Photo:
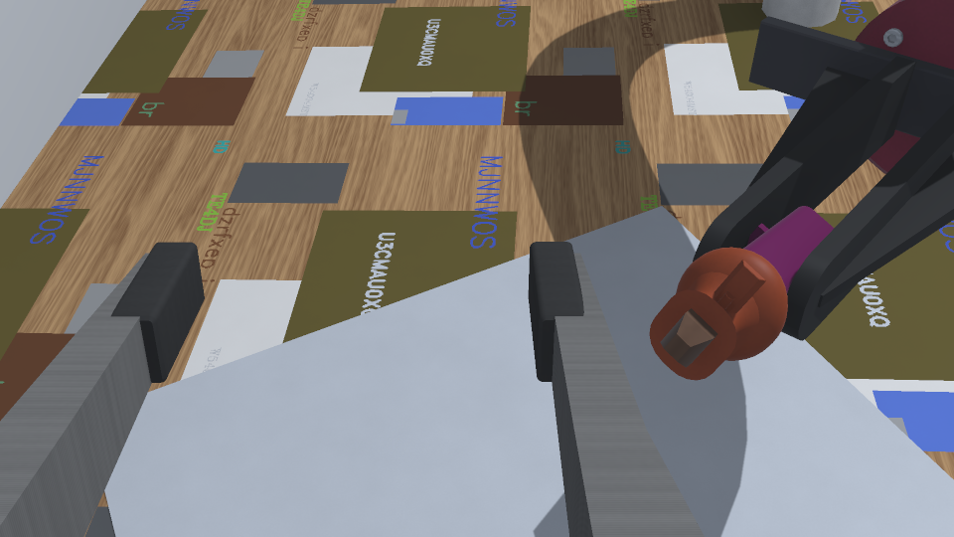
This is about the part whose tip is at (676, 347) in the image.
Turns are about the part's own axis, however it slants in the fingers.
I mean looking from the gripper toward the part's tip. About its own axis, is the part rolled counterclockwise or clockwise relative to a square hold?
Counterclockwise
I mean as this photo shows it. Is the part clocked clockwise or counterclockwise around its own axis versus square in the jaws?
Clockwise
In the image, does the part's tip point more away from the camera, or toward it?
Toward
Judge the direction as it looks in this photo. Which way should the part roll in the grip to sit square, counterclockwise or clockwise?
Counterclockwise
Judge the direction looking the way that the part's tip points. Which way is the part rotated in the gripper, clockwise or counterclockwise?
Counterclockwise
